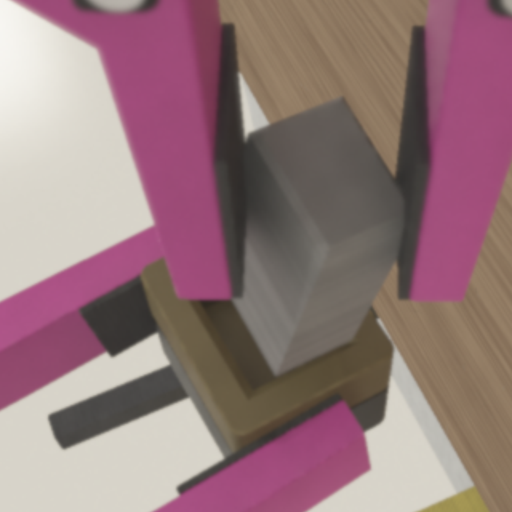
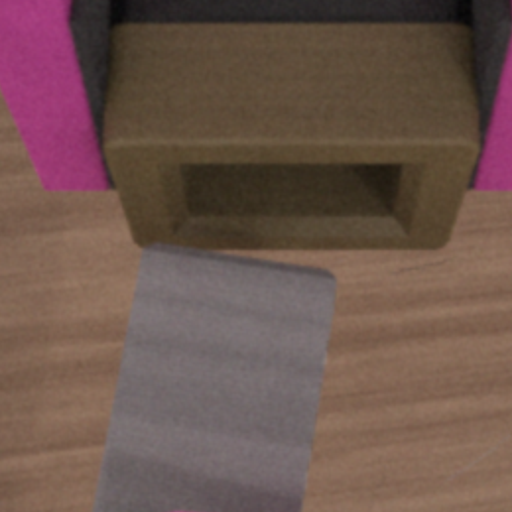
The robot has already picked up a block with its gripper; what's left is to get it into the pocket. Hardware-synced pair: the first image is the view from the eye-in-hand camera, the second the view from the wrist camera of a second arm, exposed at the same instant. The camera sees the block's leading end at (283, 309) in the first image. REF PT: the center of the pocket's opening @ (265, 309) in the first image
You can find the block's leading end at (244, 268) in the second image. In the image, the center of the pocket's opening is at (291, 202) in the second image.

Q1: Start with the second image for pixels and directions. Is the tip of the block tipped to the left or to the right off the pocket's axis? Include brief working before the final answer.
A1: Tip at (244, 268)
20 mm back along its center line: (208, 476)
If it were straight, that would be at (242, 476)
The difference has a component of 34.6 px to the left
At about 10.88 px/mm, that's 34.6 / 10.88 = 3.2 mm
Its rear end leans asin(3.2 / 20) = 9° that way, so its tip points to the right
Answer: Right

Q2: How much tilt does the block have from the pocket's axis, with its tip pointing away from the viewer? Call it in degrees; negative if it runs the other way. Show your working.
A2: If it were straight, the block would be seen about 71° from end-on
It's seen about 78° from end-on
Its rear end leans 78 - 71 = 7° away from the viewer, so its tip points toward the viewer
Answer: -7

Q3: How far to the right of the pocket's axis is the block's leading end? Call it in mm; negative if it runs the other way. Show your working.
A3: Tip at (244, 268), pocket at (291, 202)
Gap along the axis ≈ 6.4 mm
Pushed straight in, it lands at (245, 206)
Its miss has a component of 45.9 px to the left
Scale that way ≈ 10.29 px/mm
Offset = 45.9 / 10.29 = 4.5 mm
Answer: -4.5

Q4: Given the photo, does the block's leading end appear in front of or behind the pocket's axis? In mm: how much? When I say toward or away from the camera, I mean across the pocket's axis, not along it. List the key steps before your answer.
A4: The second image: tip at (244, 268), pocket at (291, 202)
The first image: tip at (283, 309), pocket at (265, 309)
Let g be the gap along the axis, d the offset away from the second image's camera, and s the offset to the right in the second image
s ≈ -4.5 mm
In the second image it looks 6.3 mm out along the axis: 0.93 g + 0.37 d + 0.01 s = 6.3
In the first image it looks 2.7 mm across the axis (right is positive): 0.92 d - 0.39 s = 2.7
Solving: g = 6.4 mm, d = 1.0 mm
Answer: Behind, 1.0 mm

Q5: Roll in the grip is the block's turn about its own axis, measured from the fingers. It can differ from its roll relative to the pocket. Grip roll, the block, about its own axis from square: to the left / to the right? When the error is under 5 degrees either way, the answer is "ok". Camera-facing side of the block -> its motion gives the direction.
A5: Left
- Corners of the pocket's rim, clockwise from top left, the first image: (188, 281), (277, 237), (344, 338), (252, 386)
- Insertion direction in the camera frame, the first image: [-0.01, 0.44, 0.90]
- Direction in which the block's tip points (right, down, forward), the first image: [-0.19, 0.35, 0.92]
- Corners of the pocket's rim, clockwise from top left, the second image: (176, 170), (406, 170), (393, 231), (189, 231)
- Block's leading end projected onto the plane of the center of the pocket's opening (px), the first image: (284, 329)

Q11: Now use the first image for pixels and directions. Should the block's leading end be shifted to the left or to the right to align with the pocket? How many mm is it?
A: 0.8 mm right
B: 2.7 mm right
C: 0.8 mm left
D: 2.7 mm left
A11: D

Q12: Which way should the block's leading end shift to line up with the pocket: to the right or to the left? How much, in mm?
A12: Left, 2.7 mm

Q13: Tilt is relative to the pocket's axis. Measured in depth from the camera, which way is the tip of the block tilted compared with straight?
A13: Away from the camera

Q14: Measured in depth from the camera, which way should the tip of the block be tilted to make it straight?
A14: Toward the camera
